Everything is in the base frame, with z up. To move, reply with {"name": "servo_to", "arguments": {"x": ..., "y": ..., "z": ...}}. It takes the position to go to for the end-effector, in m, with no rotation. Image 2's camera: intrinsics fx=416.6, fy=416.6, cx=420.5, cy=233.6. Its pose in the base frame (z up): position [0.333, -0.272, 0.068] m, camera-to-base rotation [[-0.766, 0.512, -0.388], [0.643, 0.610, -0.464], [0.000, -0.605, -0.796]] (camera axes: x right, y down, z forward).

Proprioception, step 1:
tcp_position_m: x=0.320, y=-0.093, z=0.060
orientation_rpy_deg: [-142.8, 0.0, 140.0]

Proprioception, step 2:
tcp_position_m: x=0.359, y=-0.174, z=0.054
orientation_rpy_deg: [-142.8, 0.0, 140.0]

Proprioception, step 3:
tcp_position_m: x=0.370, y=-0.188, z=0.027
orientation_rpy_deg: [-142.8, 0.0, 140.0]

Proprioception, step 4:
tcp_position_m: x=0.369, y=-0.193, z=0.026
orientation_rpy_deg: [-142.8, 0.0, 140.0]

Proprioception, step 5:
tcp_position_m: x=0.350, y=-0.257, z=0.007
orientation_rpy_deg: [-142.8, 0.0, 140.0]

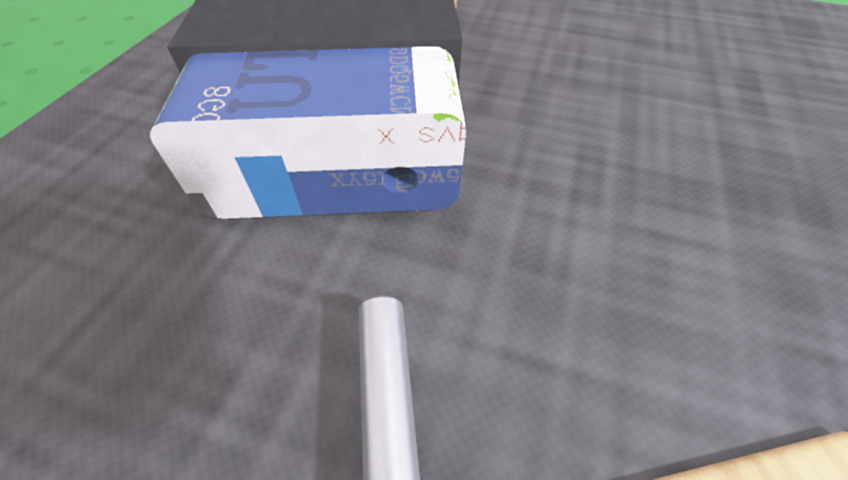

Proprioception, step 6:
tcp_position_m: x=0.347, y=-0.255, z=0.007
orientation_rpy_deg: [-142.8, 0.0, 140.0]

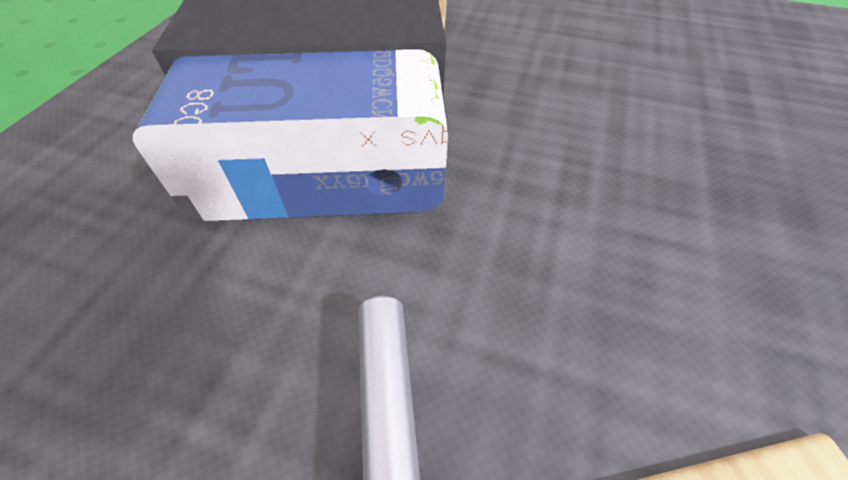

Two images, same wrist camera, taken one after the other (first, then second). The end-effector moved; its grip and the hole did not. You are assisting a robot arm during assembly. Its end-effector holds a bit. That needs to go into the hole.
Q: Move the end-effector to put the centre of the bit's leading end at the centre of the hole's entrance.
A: {"name": "servo_to", "arguments": {"x": 0.331, "y": -0.275, "z": 0.007}}
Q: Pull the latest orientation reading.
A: [-142.8, 0.0, 140.0]
